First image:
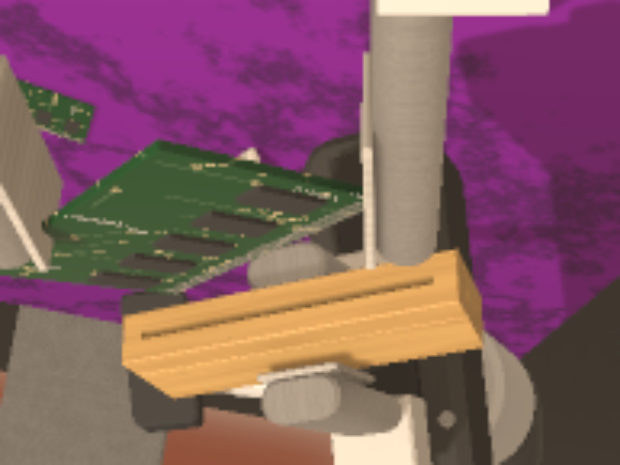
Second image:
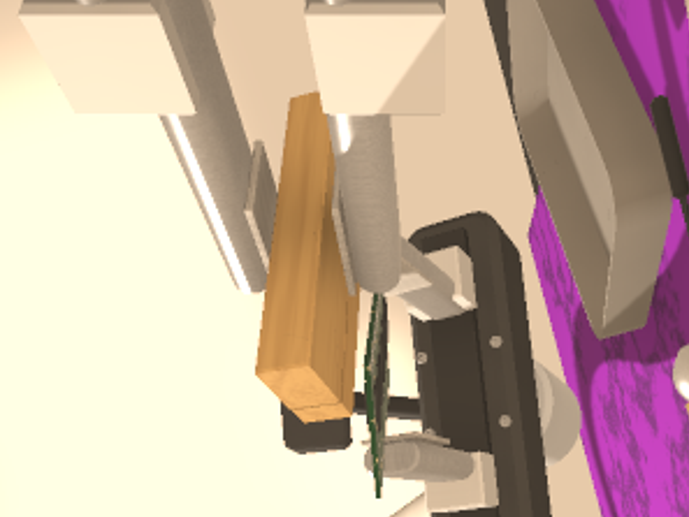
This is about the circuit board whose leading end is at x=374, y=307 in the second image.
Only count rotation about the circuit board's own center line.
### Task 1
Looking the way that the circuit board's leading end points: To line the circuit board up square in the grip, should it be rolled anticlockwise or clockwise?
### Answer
clockwise
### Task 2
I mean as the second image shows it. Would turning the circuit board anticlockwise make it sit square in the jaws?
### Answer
yes
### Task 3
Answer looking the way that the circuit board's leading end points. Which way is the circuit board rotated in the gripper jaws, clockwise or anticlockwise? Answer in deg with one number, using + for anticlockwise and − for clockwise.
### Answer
6.5
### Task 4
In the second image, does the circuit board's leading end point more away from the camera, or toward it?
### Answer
toward
